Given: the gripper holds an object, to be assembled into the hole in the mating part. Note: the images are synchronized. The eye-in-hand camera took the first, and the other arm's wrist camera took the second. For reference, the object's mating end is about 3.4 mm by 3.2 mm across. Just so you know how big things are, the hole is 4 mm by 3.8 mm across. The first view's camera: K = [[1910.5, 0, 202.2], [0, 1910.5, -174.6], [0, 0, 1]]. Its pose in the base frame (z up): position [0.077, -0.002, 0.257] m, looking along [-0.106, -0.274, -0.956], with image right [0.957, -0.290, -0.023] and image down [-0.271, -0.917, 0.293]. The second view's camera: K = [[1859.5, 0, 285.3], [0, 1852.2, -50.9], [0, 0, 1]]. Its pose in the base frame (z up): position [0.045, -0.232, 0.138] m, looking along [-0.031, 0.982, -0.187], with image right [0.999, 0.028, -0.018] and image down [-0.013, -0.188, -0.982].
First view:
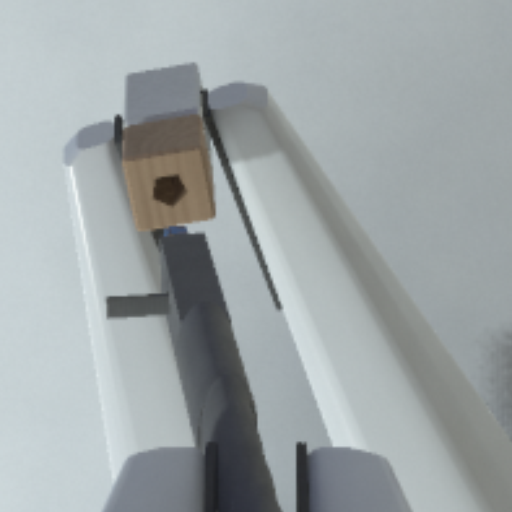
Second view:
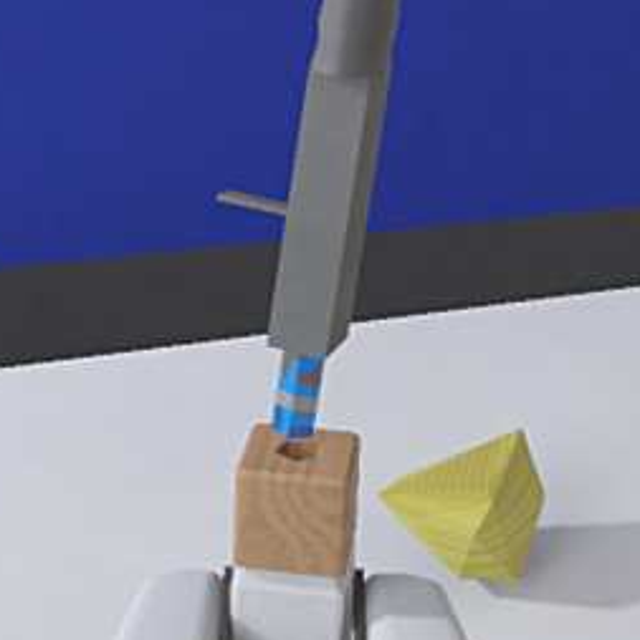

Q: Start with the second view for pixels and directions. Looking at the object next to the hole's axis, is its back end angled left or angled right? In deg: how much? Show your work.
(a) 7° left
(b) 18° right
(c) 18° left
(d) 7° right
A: Tip at (293, 431)
30 mm back along its center line: (354, 50)
If it were straight, that would be at (307, 53)
The difference has a component of 47.2 px right
At about 13.44 px/mm, that's 47.2 / 13.44 = 3.5 mm
Its back end leans asin(3.5 / 30) = 7° that way, so its tip points left
Final answer: d

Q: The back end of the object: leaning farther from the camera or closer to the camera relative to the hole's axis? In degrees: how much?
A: Farther, 5°

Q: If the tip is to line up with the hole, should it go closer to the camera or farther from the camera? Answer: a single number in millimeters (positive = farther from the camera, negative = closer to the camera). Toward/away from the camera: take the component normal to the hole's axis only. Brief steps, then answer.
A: The second view: tip at (293, 431), hole at (299, 450)
The first view: tip at (176, 238), hole at (169, 190)
Let g be the gap along the axis, d the offset away from the second view's camera, and s the offset to the right in the second view
s ≈ -0.5 mm
In the second view it looks 1.4 mm out along the axis: 0.9 g + 0.44 d = 1.4
In the first view it looks 5.1 mm out along the axis: 0.46 g - 0.85 d - 0.25 s = 5.1
Solving: g = 3.5 mm, d = -4.0 mm
Final answer: 4.0

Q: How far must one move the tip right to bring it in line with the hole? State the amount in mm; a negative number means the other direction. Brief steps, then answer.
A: Tip at (293, 431), hole at (299, 450)
Gap along the axis ≈ 3.5 mm
Pushed straight in, it lands at (292, 473)
Its miss has a component of 6.6 px left
Scale that way ≈ 12.79 px/mm
Offset = 6.6 / 12.79 = 0.5 mm
Final answer: 0.5

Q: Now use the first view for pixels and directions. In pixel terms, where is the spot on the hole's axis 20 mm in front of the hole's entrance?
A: (171, 284)

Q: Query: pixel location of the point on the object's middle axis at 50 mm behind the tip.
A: (235, 466)

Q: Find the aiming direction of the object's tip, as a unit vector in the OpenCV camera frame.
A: [-0.11, -0.16, 0.98]

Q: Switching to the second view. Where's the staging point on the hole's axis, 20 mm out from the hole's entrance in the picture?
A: (308, 210)

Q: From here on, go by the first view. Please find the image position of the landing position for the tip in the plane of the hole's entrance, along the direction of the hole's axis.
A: (175, 222)
